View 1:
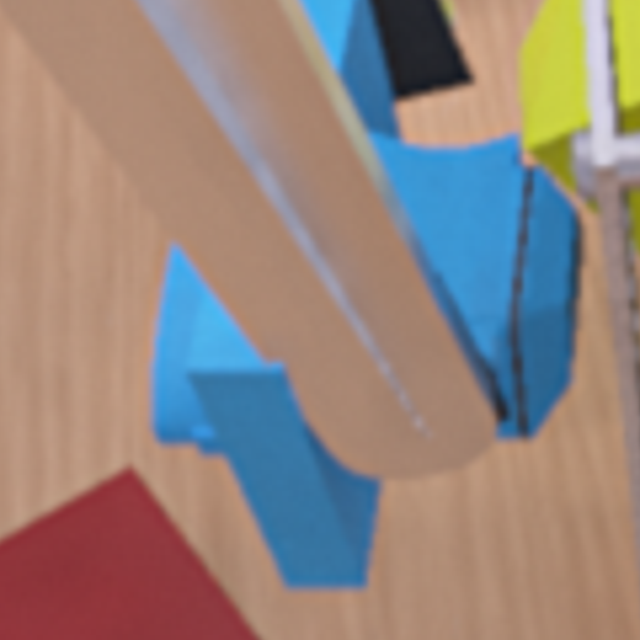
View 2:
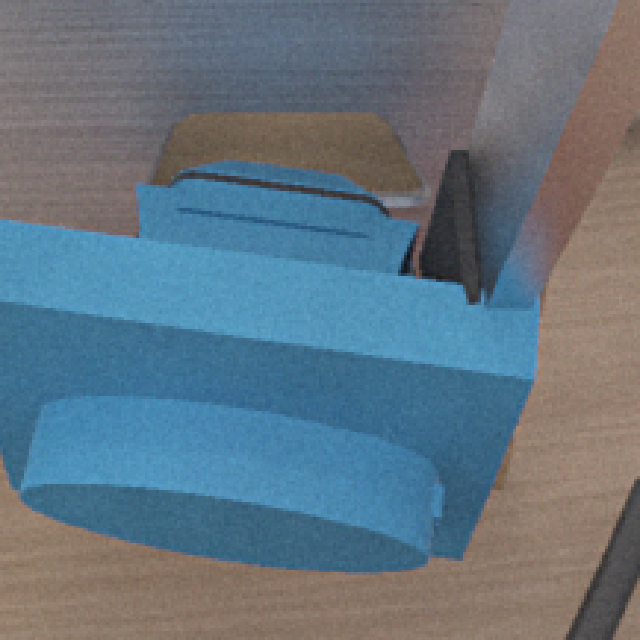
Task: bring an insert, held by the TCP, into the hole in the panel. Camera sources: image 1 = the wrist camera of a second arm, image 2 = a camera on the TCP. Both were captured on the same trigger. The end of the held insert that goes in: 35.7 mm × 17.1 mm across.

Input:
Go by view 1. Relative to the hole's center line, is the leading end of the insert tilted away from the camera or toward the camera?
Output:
toward
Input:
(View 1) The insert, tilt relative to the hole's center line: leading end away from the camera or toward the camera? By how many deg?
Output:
toward, 4°
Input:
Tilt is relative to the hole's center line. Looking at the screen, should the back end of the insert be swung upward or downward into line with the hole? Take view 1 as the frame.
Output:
downward
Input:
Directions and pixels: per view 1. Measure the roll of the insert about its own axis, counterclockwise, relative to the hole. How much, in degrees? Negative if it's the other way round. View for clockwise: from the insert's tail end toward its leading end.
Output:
-5
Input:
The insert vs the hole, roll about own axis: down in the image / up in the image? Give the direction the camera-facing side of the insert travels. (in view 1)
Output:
down
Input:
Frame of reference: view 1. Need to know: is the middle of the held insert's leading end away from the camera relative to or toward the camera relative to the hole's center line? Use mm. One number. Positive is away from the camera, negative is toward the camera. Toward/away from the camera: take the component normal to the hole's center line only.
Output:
0.1
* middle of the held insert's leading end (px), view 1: (575, 281)
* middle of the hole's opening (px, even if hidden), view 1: (616, 277)
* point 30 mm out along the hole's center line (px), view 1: (364, 298)
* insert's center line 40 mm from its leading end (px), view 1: (242, 280)
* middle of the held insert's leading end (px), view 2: (283, 193)
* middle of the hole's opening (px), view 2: (283, 161)
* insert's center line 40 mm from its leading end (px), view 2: (230, 482)
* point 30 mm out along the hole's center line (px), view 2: (276, 366)
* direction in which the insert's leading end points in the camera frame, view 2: [0.18, -0.84, 0.51]
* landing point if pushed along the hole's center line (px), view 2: (284, 162)
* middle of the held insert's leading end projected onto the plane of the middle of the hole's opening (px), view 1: (616, 278)
